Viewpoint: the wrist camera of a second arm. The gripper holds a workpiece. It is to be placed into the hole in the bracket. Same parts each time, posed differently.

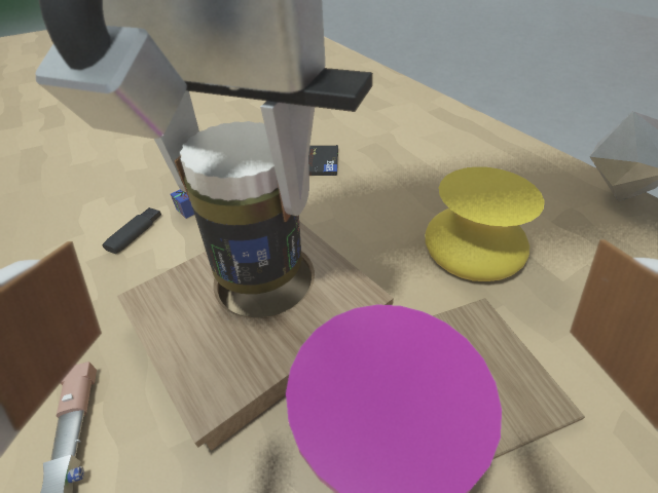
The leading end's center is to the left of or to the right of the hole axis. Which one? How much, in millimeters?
left, 2.0 mm
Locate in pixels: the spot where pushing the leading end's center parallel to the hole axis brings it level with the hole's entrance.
[259, 270]
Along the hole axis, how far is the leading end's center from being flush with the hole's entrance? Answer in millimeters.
8.4 mm

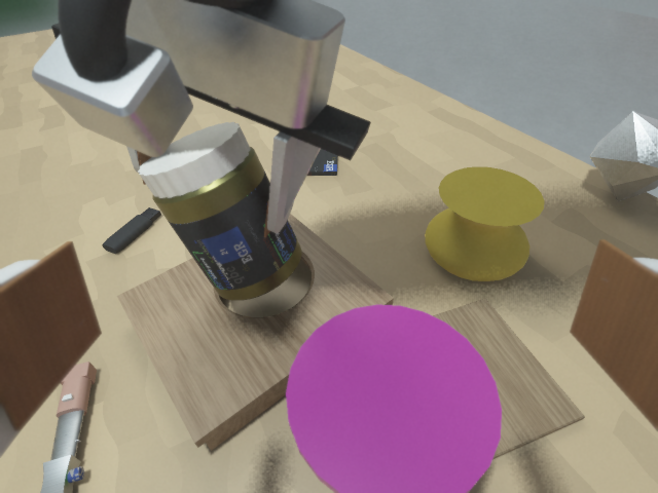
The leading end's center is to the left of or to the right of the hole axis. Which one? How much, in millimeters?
left, 1.7 mm
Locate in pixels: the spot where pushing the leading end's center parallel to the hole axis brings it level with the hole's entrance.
[263, 282]
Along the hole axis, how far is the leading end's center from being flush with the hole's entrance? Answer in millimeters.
12.9 mm

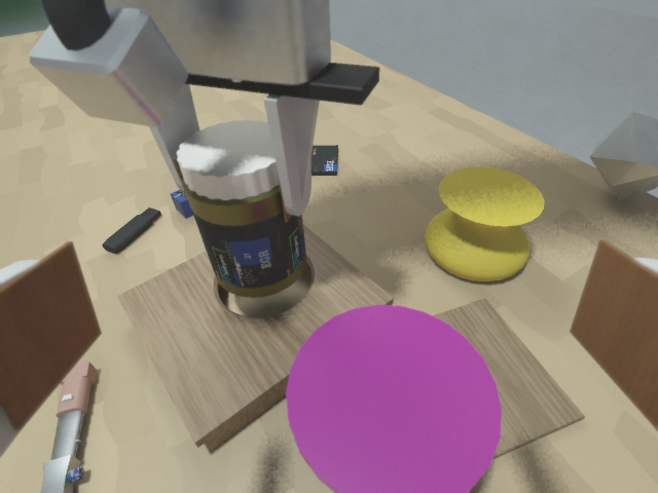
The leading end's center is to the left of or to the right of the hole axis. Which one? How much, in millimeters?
0.0 mm
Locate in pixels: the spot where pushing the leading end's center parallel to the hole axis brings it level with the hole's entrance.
[264, 276]
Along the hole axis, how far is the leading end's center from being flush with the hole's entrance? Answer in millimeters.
11.5 mm

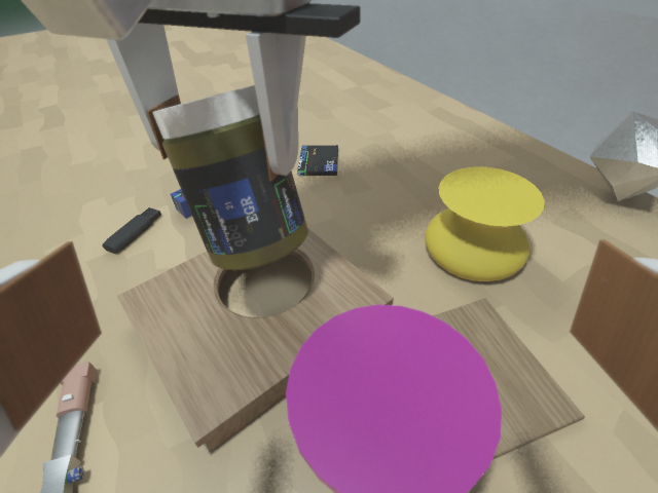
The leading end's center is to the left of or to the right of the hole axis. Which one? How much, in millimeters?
right, 2.0 mm
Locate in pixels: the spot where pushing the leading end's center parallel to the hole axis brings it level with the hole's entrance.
[269, 285]
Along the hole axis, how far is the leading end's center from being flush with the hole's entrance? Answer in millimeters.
32.9 mm

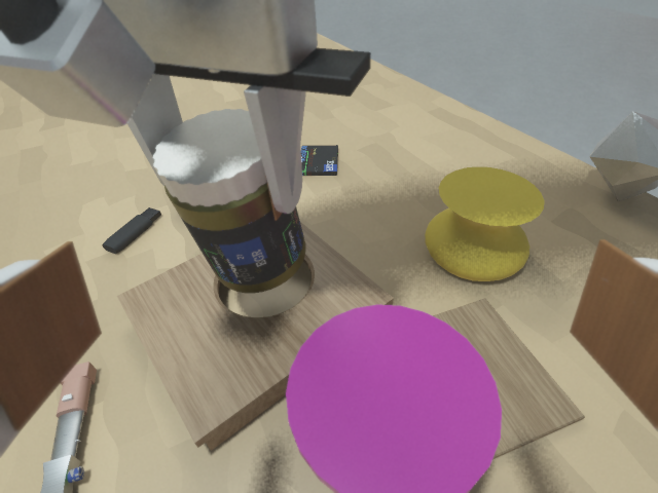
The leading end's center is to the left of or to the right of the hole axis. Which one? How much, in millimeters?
right, 0.5 mm
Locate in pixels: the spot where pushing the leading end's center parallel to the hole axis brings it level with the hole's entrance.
[265, 277]
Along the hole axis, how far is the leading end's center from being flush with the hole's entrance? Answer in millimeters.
20.1 mm
